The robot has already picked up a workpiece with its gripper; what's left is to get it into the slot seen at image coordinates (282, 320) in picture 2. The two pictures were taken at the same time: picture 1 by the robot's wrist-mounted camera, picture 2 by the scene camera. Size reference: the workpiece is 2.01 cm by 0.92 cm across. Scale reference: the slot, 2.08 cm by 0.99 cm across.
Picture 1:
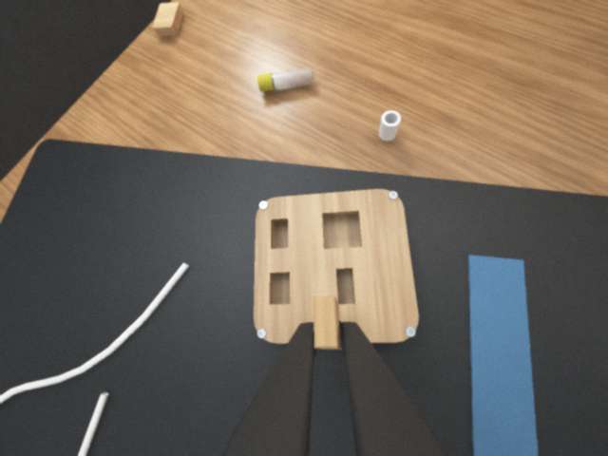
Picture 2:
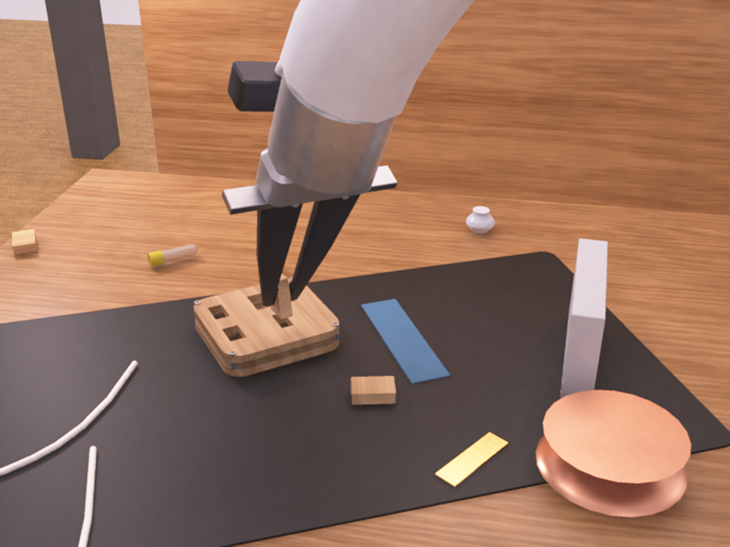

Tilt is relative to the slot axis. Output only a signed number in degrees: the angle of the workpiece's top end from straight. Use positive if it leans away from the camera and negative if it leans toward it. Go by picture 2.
7
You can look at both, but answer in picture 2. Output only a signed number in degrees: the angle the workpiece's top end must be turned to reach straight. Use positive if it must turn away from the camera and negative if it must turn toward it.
-7
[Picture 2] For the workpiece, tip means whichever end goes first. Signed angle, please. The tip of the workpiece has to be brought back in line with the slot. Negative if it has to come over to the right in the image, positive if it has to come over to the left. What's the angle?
4°
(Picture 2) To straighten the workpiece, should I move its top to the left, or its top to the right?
Top to the right
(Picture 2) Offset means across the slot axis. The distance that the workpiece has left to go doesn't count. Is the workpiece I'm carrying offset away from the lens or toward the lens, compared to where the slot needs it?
It's offset toward the lens.
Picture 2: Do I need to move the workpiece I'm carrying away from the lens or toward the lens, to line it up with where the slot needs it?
I need to move it away from the lens.
